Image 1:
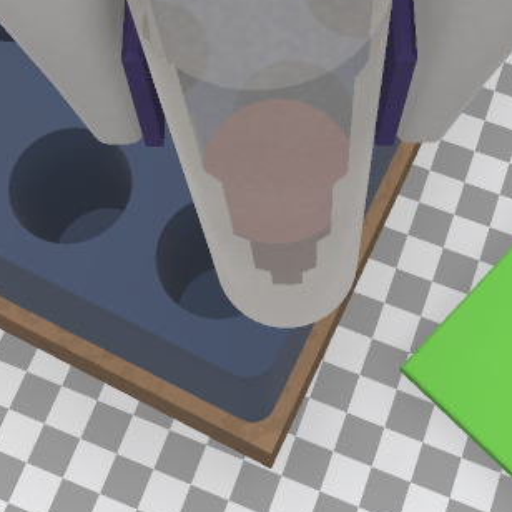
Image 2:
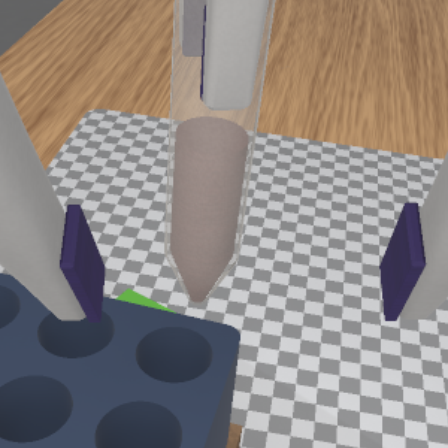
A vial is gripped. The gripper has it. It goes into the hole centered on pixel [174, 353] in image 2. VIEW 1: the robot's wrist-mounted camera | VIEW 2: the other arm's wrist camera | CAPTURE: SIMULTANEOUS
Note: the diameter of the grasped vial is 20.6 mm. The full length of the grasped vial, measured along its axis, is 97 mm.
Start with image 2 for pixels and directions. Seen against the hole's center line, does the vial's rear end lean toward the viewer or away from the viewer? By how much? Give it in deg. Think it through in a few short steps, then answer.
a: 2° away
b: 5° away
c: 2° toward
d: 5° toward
Leading end at (197, 299)
50 mm back along its center line: (210, 151)
If it were straight, that would be at (206, 146)
The difference has a component of 3.8 px toward the viewer
At about 2.07 px/mm, that's 3.8 / 2.07 = 1.8 mm
Its rear end leans asin(1.8 / 50) = 2° that way, so its leading end points away from the viewer
Answer: c
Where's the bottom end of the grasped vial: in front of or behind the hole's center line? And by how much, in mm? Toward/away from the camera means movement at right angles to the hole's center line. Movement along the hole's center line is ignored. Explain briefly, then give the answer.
Image 2: leading end at (197, 299), hole at (174, 353)
Image 1: leading end at (289, 289), hole at (219, 255)
Let g be the gap along the axis, d the offset away from image 2's camera, and s the offset to the right in image 2
s ≈ 5.9 mm
In image 2 it looks 16.0 mm out along the axis: 0.69 g + 0.73 d - 0.02 s = 16.0
In image 1 it looks 10.3 mm across the axis (right is positive): 0.93 d - 0.35 s = 10.3
Solving: g = 9.3 mm, d = 13.3 mm
Answer: behind, 13.3 mm
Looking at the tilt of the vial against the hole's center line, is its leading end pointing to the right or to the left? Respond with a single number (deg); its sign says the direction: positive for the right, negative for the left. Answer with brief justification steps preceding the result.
Leading end at (197, 299)
50 mm back along its center line: (210, 151)
If it were straight, that would be at (206, 146)
The difference has a component of 4.6 px to the right
At about 4.13 px/mm, that's 4.6 / 4.13 = 1.1 mm
Its rear end leans asin(1.1 / 50) = 1° that way, so its leading end points to the left
Answer: -1
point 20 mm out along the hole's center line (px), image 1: (213, 217)
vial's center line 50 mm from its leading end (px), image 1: (279, 182)
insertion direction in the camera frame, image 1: [0.01, 0.42, 0.91]
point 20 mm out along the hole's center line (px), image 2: (175, 302)
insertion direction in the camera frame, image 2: [-0.08, 0.74, 0.67]
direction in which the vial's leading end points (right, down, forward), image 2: [-0.11, 0.71, 0.69]
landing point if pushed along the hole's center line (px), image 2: (195, 322)
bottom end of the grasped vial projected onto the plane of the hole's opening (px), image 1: (288, 303)
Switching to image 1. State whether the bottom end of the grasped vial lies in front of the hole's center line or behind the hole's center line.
in front
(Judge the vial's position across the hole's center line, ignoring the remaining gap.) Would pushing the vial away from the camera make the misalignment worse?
No
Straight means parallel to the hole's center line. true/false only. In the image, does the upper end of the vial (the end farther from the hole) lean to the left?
true
